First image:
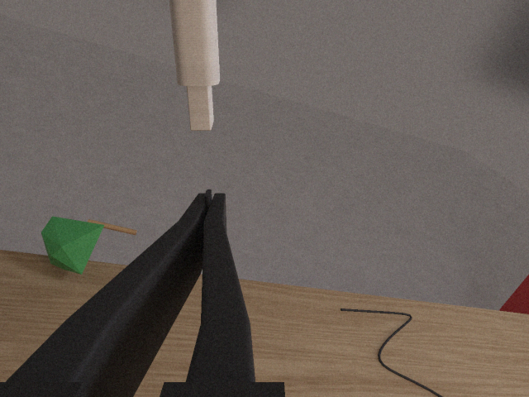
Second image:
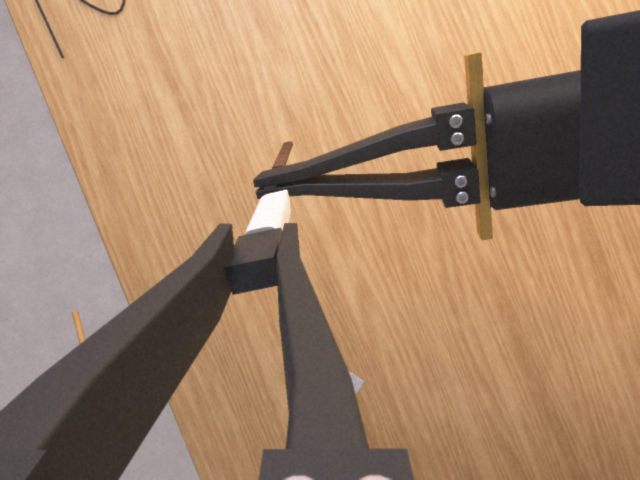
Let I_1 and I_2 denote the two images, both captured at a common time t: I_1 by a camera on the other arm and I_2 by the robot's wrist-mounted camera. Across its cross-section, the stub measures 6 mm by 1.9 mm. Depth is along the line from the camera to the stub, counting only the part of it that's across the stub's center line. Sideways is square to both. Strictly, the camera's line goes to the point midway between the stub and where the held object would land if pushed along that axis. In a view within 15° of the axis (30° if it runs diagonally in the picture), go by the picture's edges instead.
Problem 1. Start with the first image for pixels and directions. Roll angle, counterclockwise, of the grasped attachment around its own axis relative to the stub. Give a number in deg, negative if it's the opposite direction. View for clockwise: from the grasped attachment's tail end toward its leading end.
2
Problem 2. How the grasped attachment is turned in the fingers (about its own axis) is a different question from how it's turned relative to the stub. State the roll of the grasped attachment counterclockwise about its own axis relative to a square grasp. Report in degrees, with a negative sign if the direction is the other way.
12
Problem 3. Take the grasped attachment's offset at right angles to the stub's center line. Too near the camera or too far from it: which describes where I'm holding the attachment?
Too near the camera.
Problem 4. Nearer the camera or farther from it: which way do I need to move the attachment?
Farther from it.
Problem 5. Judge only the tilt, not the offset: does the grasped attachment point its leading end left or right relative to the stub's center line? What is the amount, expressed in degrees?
0 deg
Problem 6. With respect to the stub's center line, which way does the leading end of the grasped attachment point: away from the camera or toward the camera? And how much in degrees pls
0 deg
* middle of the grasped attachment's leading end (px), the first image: (202, 126)
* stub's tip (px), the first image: (208, 192)
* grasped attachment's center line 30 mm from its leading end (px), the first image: (194, 17)
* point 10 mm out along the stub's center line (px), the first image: (206, 166)
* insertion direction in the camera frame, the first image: [0.00, 0.89, 0.45]
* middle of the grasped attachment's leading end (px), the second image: (278, 198)
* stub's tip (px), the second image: (269, 188)
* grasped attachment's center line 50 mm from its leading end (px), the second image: (265, 236)
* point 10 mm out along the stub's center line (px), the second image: (267, 193)
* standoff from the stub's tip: 26 mm
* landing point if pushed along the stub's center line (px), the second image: (282, 184)
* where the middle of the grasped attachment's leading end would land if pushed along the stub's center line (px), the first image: (208, 202)
